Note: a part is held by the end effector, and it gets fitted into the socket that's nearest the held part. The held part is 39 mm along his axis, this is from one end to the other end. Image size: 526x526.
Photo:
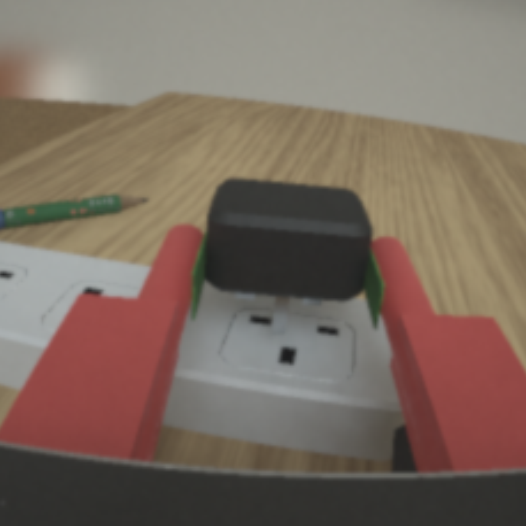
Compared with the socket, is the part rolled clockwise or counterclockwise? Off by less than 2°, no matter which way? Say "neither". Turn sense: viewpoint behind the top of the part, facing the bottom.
counterclockwise

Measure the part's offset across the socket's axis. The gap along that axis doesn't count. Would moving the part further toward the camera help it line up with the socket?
Yes

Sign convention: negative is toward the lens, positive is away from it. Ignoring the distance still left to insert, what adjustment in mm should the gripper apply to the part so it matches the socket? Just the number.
-8.7
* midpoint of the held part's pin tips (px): (278, 315)
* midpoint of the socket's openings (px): (290, 341)
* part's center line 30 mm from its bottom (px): (288, 227)
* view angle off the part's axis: 58.6°
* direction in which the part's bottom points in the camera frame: [-0.10, 0.90, 0.43]
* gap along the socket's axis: 3.7 mm
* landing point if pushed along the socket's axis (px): (277, 324)
